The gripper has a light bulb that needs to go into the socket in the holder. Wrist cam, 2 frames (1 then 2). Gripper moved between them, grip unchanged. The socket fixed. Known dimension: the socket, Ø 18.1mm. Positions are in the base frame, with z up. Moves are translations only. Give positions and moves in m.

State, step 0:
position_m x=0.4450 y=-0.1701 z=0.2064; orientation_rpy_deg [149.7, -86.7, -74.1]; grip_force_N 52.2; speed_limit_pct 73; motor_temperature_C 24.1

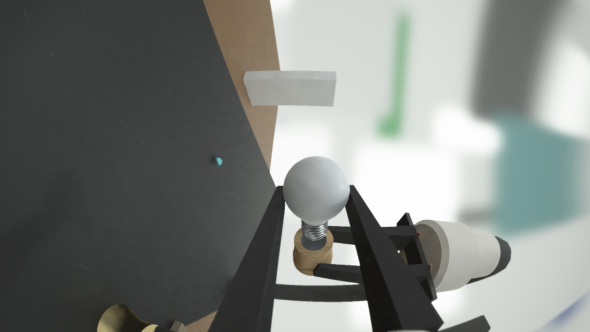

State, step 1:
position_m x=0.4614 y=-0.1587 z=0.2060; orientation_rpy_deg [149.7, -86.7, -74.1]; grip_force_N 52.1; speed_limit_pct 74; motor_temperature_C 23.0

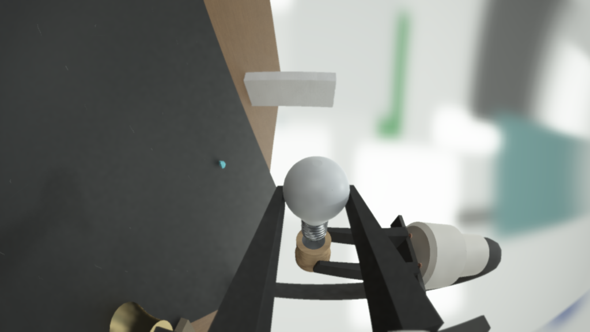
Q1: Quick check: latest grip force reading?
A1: 52.1 N
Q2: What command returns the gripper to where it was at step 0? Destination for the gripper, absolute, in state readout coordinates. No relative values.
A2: x=0.4450 y=-0.1701 z=0.2064
